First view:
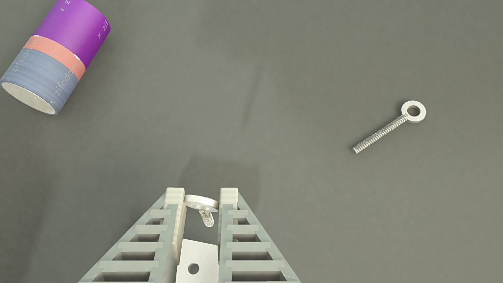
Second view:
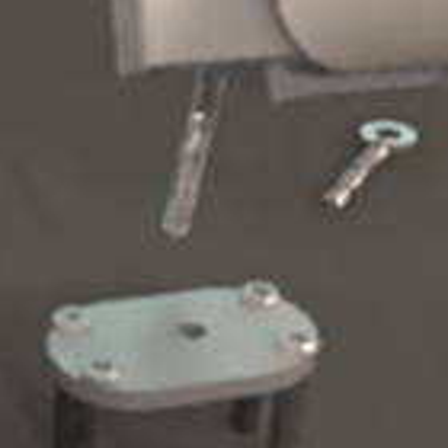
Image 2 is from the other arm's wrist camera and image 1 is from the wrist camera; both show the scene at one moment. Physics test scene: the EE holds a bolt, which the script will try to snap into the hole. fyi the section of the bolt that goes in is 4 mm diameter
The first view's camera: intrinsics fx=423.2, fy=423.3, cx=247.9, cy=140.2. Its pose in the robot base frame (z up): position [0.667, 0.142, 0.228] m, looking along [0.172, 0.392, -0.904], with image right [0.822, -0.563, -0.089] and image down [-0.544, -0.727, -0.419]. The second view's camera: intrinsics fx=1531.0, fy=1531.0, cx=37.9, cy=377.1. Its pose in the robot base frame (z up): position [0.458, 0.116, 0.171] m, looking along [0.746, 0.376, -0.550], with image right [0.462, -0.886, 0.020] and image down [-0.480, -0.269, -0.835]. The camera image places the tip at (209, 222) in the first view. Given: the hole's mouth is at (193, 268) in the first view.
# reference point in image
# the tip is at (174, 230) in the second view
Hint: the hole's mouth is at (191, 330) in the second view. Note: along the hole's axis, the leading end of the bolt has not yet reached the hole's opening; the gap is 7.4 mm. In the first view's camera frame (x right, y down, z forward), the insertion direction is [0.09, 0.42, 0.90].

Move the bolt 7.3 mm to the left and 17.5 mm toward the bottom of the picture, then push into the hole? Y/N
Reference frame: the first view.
No. Tilt the bolt's rear end 6° to the left and 5° toward the top of the picture, pivoting on its tip. Then make that move, and slide it straight in.
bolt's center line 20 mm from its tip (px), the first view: (206, 214)
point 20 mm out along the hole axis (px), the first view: (182, 260)
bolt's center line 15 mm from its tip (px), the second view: (194, 147)
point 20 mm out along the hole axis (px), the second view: (202, 215)
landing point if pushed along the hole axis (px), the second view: (171, 270)
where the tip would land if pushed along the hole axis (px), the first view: (212, 226)
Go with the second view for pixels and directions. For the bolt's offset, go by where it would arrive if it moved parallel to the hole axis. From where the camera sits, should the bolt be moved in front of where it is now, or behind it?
in front
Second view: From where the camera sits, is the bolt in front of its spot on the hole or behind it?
behind
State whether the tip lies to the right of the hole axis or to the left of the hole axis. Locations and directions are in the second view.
left
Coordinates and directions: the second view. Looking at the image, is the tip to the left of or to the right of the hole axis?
left
